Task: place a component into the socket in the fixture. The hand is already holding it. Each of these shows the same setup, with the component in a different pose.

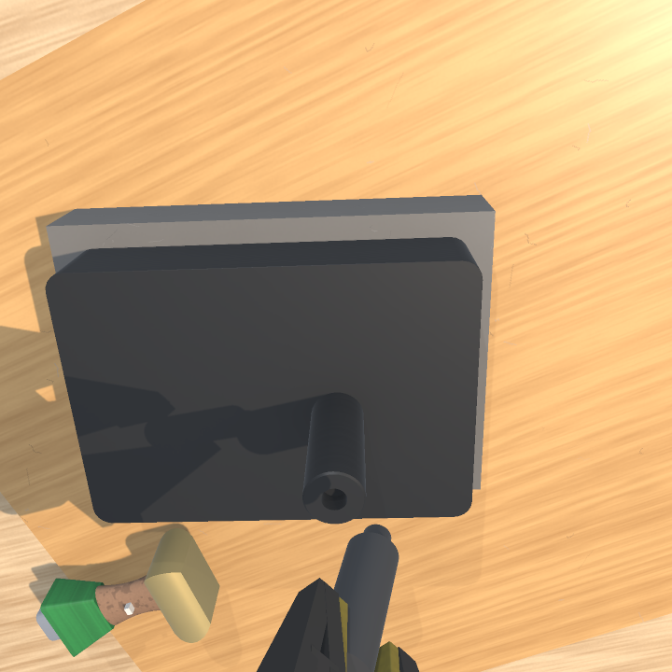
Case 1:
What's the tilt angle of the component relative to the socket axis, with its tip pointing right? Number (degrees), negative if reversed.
12

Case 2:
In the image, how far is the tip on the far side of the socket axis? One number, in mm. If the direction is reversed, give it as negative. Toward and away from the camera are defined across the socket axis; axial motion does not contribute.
-6

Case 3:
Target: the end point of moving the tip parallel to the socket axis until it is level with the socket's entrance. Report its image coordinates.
(374, 472)

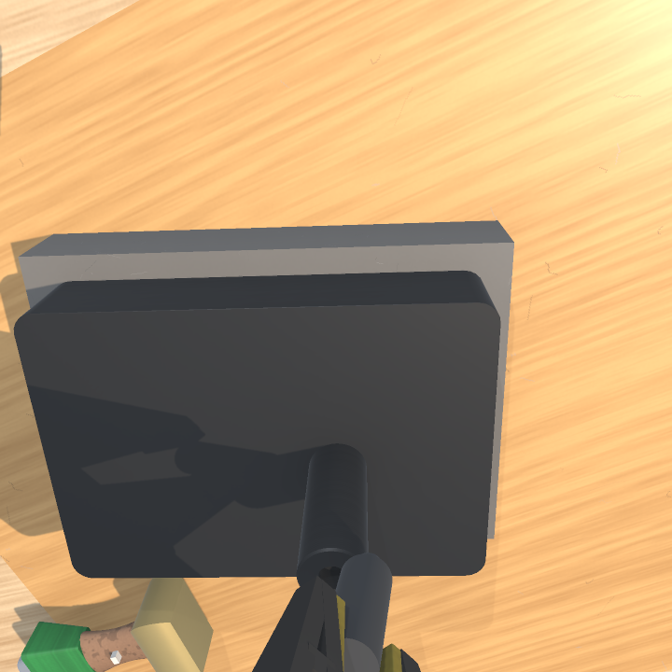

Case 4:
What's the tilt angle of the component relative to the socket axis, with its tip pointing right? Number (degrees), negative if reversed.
7

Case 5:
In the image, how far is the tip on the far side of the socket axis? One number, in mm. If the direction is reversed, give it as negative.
-4

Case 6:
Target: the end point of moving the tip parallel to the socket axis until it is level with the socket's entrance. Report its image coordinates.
(369, 561)

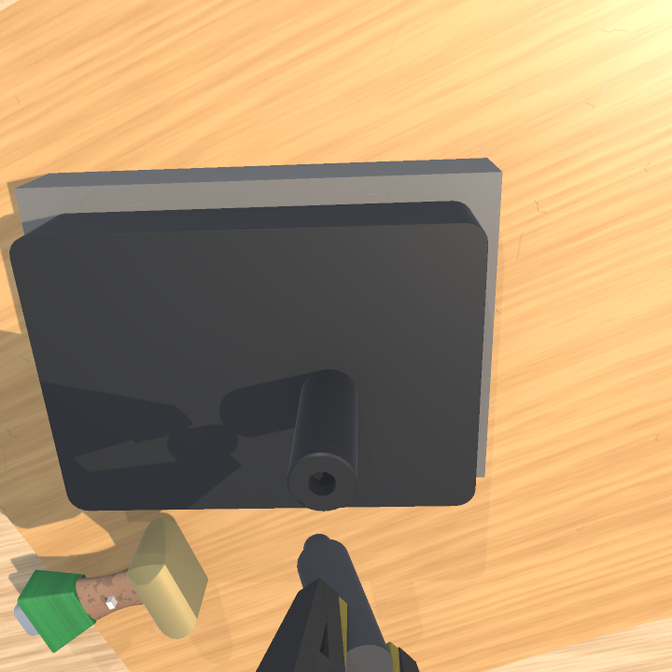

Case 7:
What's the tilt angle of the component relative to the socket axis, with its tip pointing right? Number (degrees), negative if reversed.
-15

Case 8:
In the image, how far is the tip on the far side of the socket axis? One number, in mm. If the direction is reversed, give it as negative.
6

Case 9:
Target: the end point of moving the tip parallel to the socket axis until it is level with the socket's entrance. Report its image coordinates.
(320, 509)

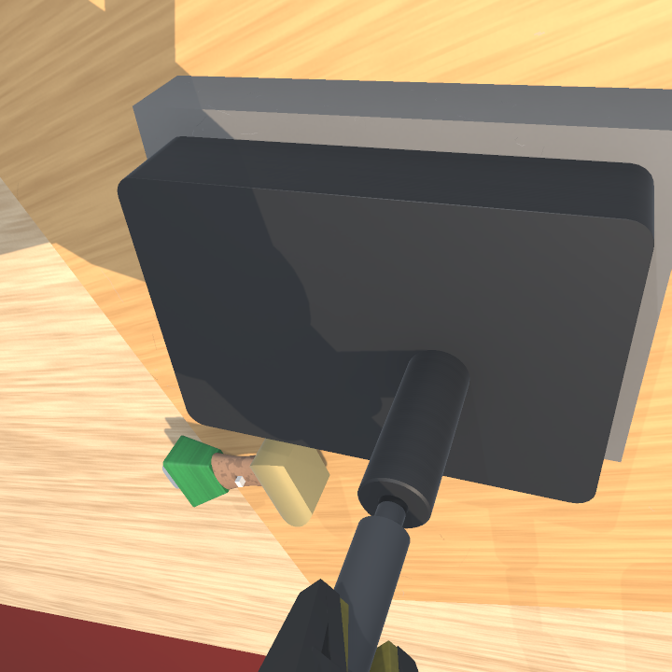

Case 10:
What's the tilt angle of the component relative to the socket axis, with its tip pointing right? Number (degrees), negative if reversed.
0

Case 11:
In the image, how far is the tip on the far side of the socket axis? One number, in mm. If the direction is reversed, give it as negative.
0

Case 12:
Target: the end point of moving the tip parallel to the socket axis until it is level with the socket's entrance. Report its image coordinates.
(393, 505)

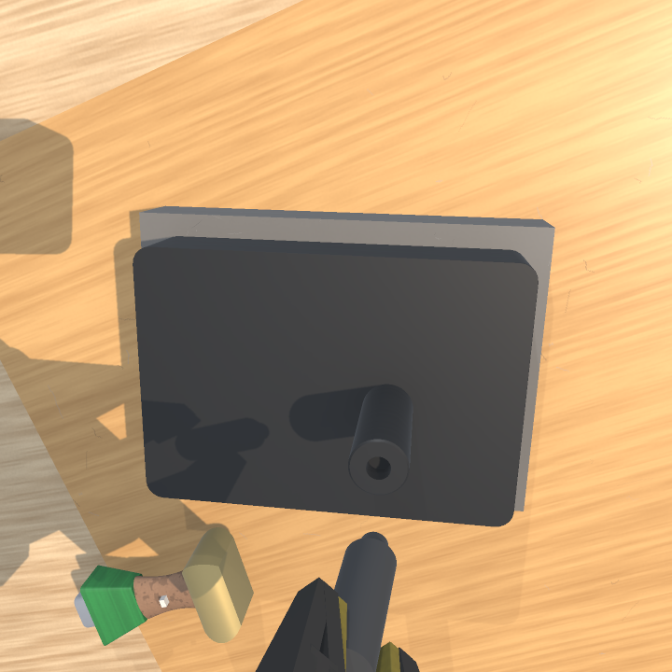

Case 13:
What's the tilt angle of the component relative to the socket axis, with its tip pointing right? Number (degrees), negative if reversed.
4

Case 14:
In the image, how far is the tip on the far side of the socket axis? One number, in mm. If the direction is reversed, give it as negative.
1

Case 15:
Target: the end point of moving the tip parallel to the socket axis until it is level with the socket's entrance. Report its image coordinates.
(383, 474)

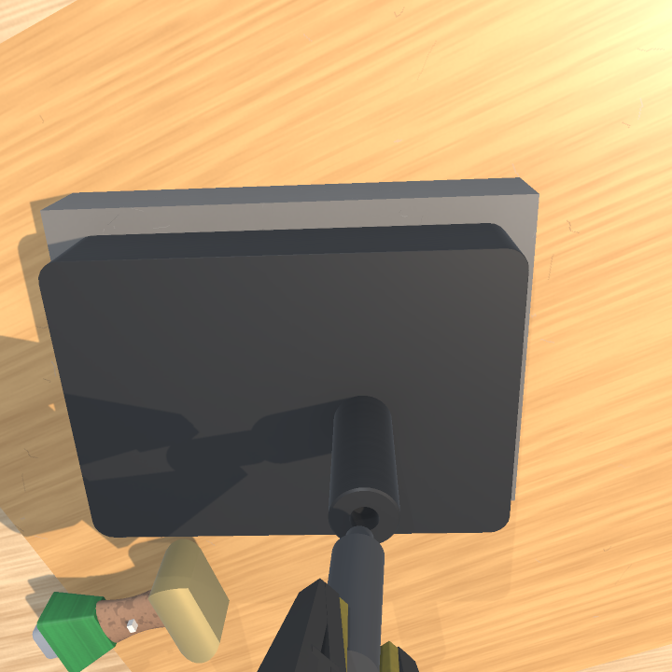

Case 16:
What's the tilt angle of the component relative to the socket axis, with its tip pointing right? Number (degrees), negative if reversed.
4

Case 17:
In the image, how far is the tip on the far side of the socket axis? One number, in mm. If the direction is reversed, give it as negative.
1

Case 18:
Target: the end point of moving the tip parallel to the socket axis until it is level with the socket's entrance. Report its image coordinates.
(359, 523)

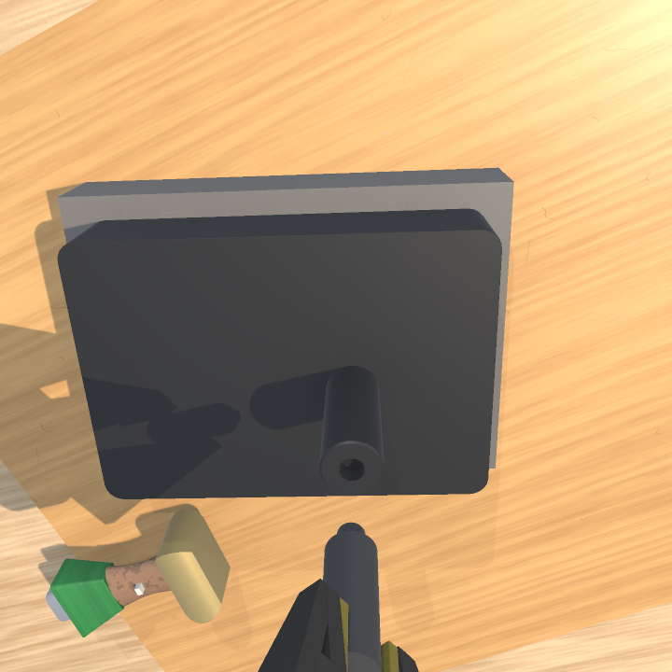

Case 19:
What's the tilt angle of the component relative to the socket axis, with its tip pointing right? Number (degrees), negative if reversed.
0

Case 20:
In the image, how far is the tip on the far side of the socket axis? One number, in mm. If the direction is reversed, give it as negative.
0

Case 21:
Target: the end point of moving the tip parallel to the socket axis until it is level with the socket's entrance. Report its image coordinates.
(351, 469)

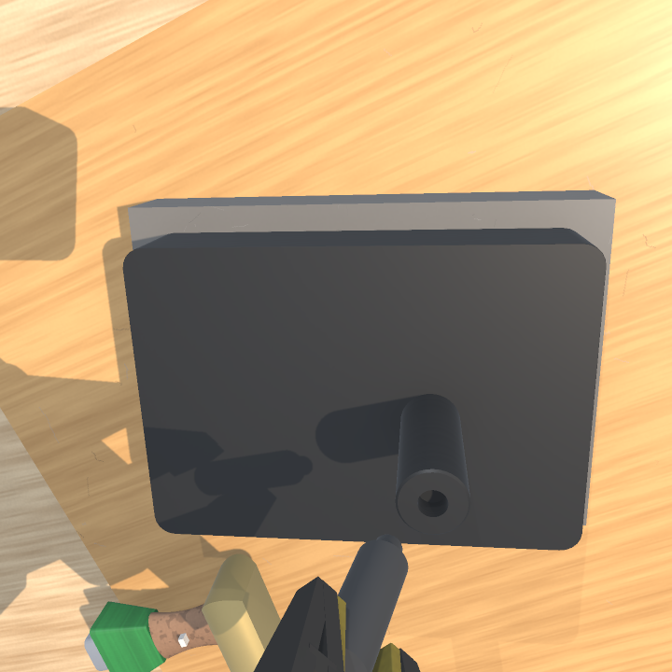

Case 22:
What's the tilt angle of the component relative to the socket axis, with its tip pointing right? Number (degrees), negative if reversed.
11

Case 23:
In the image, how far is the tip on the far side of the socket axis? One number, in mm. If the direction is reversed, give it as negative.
7

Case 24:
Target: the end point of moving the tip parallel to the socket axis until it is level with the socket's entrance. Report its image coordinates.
(389, 536)
